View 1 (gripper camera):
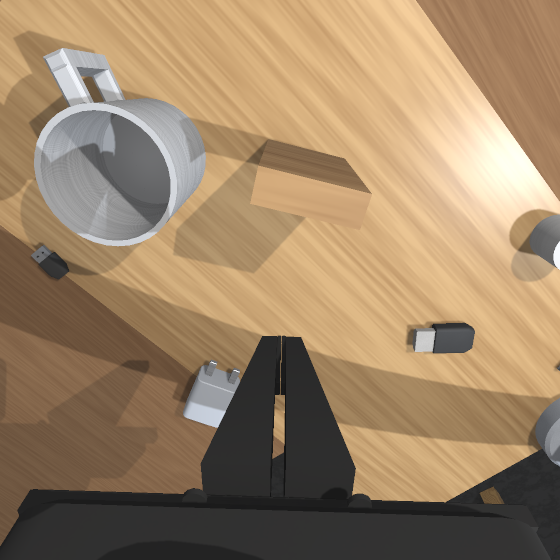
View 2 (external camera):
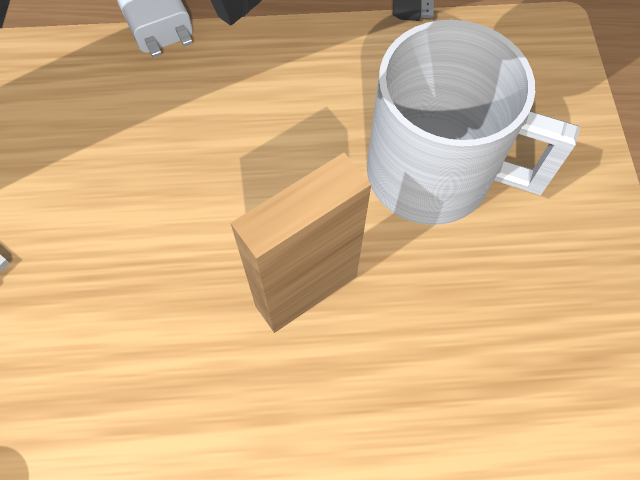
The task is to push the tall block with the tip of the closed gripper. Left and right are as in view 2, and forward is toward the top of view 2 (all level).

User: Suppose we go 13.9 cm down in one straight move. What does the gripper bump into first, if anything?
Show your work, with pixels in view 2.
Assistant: Path of the gripper's tip: (240, 10) to (270, 203)
Height above the table: 18.4 cm to 4.5 cm
Nothing is in the way.
Answer: Nothing
